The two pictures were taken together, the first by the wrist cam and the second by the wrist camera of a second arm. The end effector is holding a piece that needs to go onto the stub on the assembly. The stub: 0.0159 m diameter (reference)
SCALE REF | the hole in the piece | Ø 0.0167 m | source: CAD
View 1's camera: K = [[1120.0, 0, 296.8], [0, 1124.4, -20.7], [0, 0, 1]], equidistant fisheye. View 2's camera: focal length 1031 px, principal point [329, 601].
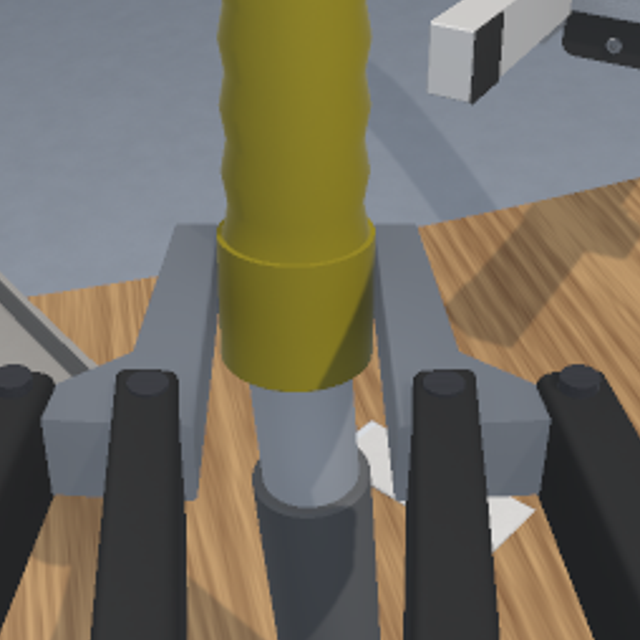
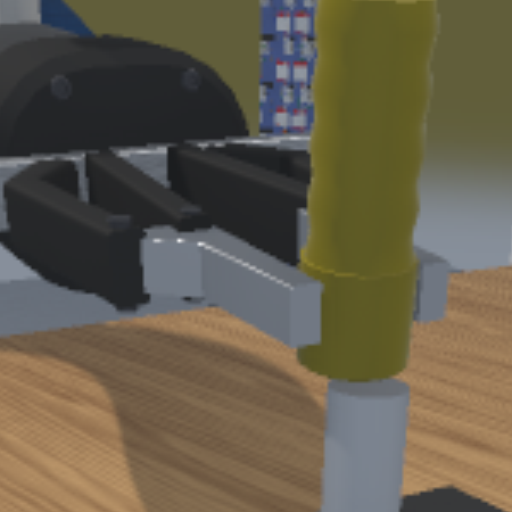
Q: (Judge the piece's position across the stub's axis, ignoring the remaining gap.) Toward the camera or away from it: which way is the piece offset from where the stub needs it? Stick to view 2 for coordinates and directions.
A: Away
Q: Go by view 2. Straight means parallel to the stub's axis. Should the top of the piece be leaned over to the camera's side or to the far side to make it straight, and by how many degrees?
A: To the far side, 9 degrees.
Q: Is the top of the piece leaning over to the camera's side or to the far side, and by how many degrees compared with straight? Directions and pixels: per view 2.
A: To the camera's side, 9 degrees.
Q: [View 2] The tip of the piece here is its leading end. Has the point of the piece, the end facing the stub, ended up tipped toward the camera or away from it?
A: Away from it
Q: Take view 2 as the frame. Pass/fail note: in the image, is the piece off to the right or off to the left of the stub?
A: Off to the left
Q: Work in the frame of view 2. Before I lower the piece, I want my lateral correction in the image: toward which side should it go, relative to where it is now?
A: The right.
